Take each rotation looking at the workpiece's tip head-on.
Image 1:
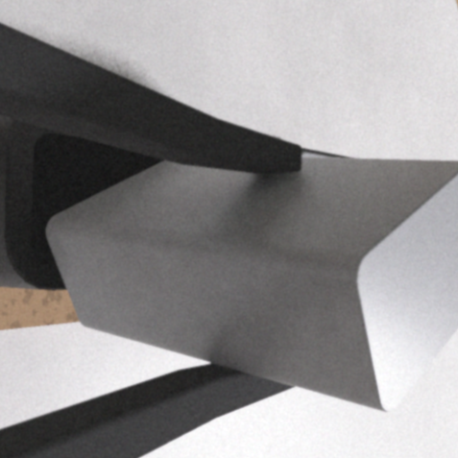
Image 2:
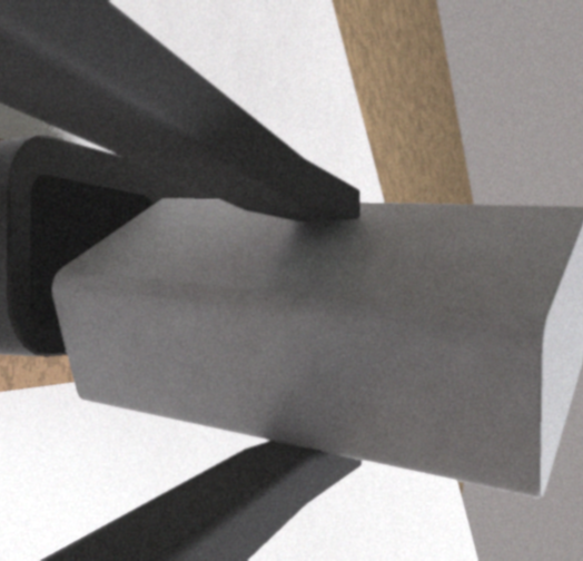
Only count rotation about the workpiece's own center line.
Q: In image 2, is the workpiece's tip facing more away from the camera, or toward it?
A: Away
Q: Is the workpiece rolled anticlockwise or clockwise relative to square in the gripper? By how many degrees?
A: 27° clockwise
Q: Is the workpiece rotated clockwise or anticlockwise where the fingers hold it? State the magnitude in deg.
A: 27° clockwise
